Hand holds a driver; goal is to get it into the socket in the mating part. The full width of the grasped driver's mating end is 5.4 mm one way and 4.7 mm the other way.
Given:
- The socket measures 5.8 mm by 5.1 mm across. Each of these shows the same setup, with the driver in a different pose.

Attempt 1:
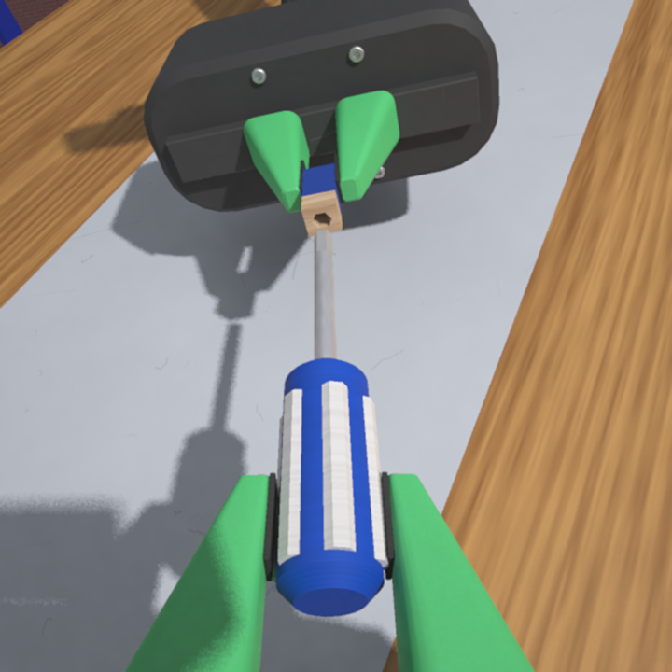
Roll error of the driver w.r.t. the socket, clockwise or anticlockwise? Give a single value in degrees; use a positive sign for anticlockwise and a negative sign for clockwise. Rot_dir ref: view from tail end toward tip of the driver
-1
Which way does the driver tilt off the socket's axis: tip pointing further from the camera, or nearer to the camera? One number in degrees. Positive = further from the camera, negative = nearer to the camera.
-2
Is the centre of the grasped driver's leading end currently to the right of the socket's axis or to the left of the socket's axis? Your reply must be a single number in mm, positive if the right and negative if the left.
0.3
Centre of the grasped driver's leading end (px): (323, 235)
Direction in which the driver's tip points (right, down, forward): [-0.04, -0.71, 0.70]
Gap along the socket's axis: 4.4 mm

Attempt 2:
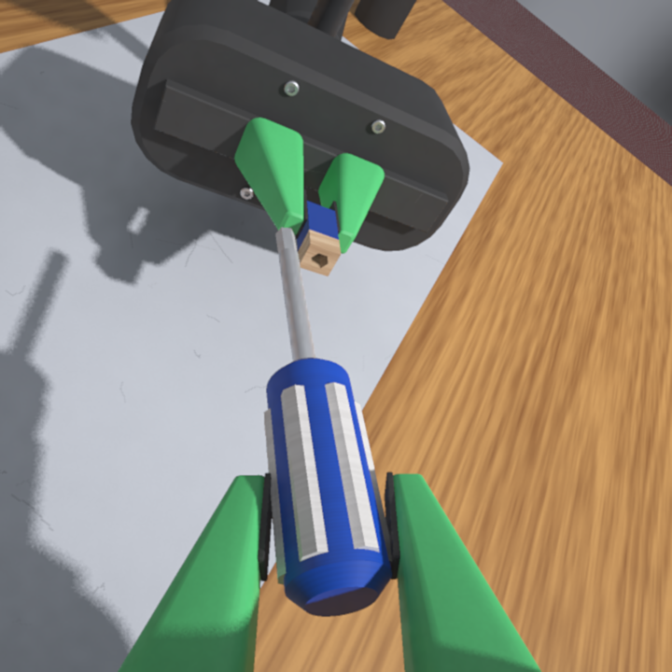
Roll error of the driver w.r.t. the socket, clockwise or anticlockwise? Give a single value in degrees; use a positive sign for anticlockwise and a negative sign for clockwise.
14
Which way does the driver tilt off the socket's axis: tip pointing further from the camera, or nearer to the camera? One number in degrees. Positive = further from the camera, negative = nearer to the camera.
-2
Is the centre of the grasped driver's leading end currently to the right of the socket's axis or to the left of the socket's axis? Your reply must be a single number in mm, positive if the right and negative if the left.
-9.6
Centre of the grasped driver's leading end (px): (284, 233)
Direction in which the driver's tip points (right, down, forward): [-0.16, -0.71, 0.68]
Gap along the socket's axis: 2.8 mm

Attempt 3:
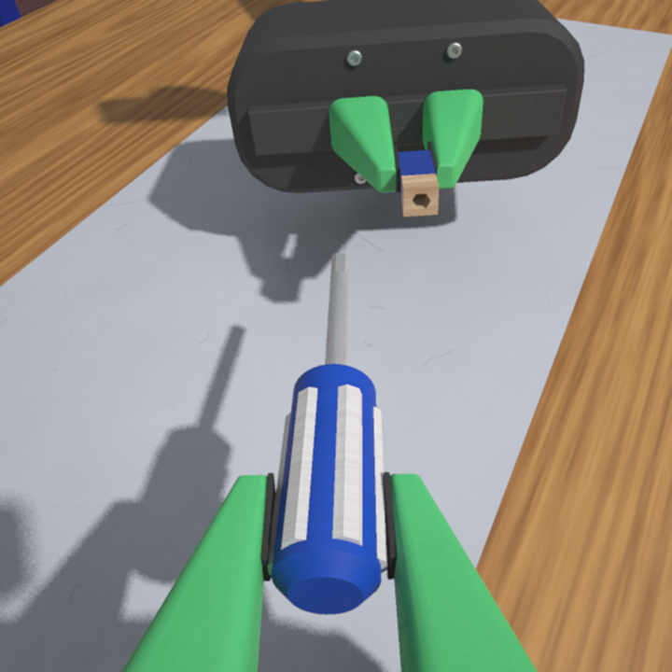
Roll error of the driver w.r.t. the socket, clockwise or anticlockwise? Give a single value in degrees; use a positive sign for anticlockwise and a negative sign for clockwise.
-5
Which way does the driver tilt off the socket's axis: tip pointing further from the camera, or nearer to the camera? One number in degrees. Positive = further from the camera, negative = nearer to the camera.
2
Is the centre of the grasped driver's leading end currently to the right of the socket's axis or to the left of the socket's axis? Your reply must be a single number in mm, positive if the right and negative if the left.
-24.8
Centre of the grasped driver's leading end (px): (340, 259)
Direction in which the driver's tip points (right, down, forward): [0.02, -0.63, 0.77]
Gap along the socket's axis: 7.4 mm
